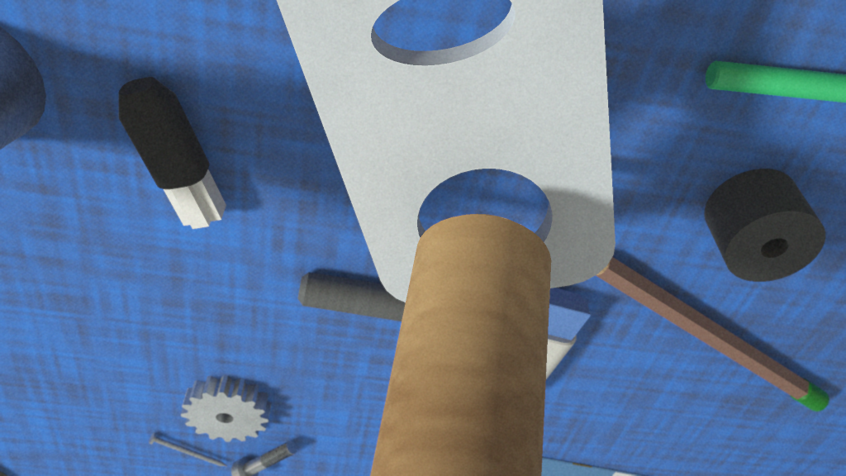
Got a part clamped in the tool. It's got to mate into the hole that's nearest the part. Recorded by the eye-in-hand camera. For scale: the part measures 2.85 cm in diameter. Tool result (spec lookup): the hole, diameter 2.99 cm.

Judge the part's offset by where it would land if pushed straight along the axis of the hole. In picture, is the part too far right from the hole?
No

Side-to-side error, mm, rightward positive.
-1 mm

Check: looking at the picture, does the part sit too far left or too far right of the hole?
Too far left

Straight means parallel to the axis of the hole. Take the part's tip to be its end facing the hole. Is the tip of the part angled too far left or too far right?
Too far right

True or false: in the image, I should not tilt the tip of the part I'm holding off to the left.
False

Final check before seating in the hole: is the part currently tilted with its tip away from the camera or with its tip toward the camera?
It is tilted with its tip 8° toward the camera.

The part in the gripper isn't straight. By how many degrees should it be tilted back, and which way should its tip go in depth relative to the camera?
8°, tip away from the camera

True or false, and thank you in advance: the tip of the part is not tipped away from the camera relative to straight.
True

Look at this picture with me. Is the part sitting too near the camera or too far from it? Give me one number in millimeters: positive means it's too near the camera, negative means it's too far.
-1 mm

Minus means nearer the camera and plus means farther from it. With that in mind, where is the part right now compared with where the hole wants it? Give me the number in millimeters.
+1 mm

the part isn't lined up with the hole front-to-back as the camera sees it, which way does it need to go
forward, toward the camera
